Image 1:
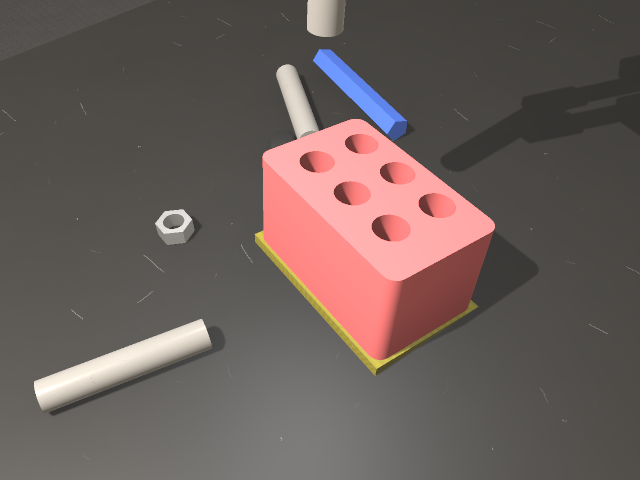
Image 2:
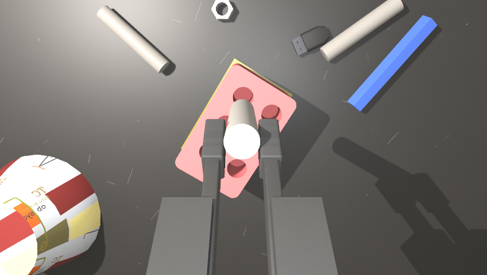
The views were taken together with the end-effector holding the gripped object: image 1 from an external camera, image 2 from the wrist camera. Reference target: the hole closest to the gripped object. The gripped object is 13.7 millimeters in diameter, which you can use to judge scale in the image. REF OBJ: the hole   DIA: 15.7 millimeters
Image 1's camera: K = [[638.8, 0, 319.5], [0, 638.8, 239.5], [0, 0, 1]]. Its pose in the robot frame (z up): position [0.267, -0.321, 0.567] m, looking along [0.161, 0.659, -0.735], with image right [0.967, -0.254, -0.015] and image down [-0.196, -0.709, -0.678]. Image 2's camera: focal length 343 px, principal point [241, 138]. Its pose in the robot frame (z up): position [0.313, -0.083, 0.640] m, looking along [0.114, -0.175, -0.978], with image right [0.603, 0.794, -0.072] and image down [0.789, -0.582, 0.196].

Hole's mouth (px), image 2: [243, 97]
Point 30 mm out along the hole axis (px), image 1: [320, 103]
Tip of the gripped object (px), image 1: [325, 28]
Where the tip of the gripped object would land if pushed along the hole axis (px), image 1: [316, 162]
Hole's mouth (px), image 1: [317, 161]
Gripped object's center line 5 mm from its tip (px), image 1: [325, 15]
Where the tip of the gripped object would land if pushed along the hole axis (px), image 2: [242, 97]
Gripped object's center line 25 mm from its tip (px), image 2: [242, 119]
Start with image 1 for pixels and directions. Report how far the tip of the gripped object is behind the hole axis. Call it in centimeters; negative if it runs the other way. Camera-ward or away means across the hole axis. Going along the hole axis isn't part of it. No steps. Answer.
-0.1
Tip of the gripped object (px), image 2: [242, 111]
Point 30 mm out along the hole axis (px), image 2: [243, 103]
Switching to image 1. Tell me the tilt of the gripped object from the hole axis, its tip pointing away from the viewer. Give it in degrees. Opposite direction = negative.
0
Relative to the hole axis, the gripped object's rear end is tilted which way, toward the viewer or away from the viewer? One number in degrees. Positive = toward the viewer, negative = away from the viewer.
0
